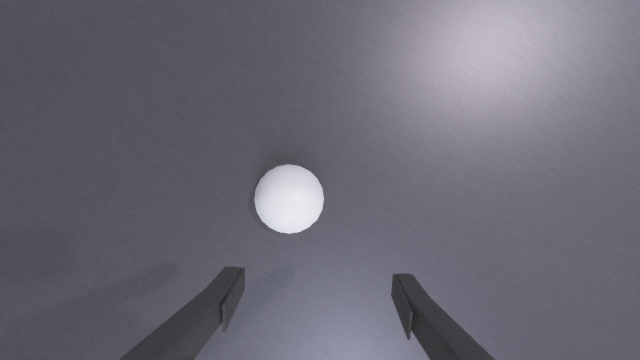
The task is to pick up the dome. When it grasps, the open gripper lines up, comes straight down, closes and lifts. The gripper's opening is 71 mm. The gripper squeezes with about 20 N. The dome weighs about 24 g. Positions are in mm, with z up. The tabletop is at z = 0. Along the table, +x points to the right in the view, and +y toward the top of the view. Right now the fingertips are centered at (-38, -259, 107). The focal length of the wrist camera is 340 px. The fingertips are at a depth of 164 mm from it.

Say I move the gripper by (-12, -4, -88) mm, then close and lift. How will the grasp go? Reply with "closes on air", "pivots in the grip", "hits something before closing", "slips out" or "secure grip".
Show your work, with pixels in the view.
Open fingertips: (256, 228) and (352, 232)
Their height above the table: 18 mm
Way in: clear.
The fingers overlap it by 5 mm from their tips.
They meet a corner or a slope.
That's too steep for friction to hold.
Answer: slips out

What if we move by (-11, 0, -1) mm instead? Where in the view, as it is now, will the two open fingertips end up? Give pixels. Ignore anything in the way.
(223, 277) and (369, 283)

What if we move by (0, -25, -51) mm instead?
(264, 277) and (374, 281)

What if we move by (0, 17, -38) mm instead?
(258, 220) and (380, 225)

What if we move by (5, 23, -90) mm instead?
(278, 192) and (375, 196)

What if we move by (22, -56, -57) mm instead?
(299, 316) and (404, 321)

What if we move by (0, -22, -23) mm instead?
(255, 295) and (382, 300)

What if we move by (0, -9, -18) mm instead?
(253, 278) and (384, 284)
